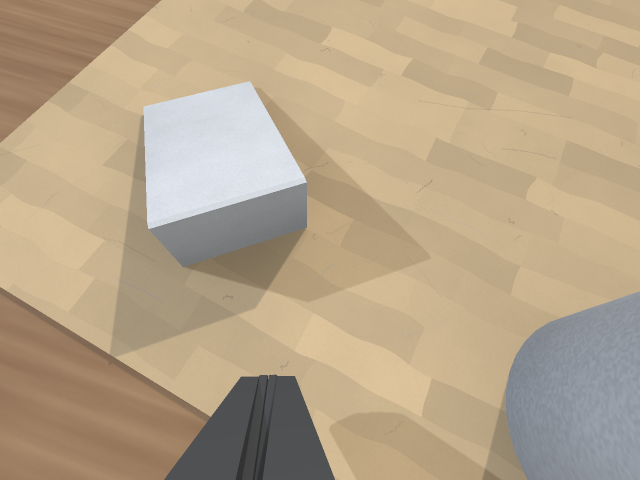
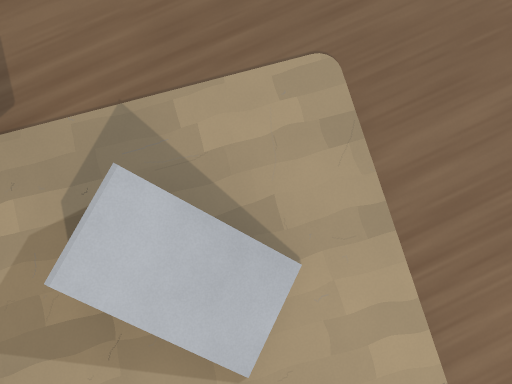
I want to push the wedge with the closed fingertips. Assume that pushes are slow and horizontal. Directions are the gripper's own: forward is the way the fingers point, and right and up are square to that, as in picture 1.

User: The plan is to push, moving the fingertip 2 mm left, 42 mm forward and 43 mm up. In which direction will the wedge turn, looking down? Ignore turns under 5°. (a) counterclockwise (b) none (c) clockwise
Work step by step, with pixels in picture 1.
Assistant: The push goes from (269, 387) to (270, 191).
In picture 1, it goes mostly up.
The center of mass is at (221, 170). Projected to the push's height, it's at (216, 157).
The push's line passes right of the center of mass.
Pushing up, right of the center of mass, turns it counterclockwise.
Answer: a

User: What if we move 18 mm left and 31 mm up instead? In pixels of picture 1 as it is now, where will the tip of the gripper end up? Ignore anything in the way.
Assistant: (188, 281)
